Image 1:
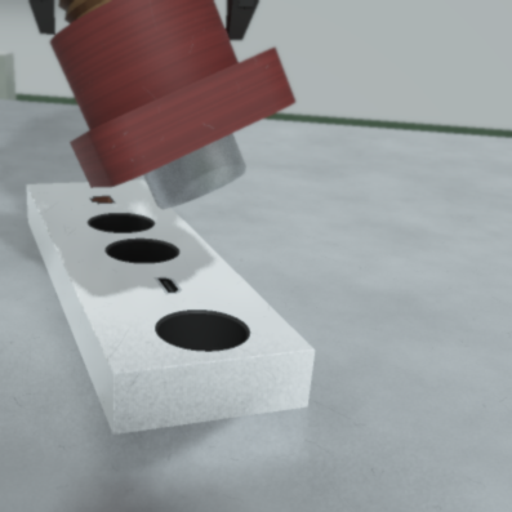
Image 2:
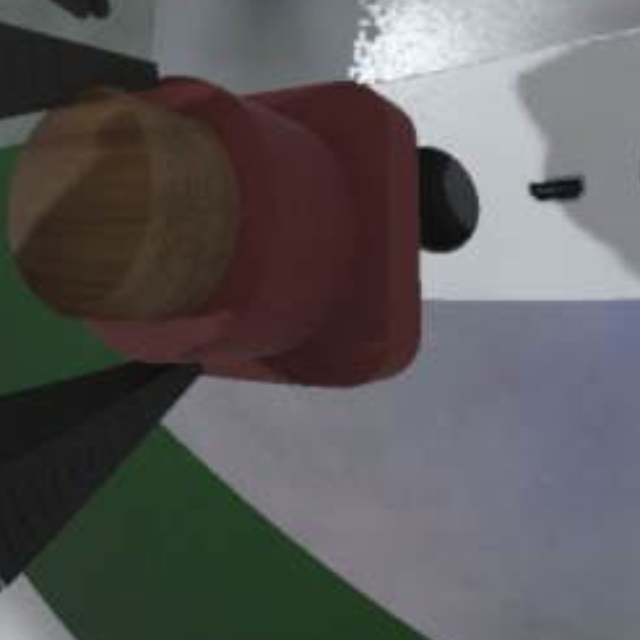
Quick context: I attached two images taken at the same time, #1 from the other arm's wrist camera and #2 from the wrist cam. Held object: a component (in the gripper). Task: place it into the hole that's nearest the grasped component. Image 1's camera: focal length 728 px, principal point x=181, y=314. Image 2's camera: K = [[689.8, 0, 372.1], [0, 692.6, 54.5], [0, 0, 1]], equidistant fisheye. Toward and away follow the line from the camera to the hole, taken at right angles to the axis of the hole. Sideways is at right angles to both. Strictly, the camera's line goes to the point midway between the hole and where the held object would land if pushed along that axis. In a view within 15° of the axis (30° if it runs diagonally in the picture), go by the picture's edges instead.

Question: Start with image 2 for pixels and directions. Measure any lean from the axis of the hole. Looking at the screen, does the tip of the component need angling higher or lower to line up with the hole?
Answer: Higher
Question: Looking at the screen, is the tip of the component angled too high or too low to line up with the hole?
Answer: Too low
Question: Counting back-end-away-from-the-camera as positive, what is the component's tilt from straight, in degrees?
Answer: -23 degrees
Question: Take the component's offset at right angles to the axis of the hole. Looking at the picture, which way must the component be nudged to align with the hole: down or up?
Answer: Down
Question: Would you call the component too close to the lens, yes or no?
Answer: Yes
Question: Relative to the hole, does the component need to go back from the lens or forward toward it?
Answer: Back from the lens, 1.3 mm.
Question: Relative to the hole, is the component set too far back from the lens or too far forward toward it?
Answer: Too far forward toward the lens, 1.3 mm.
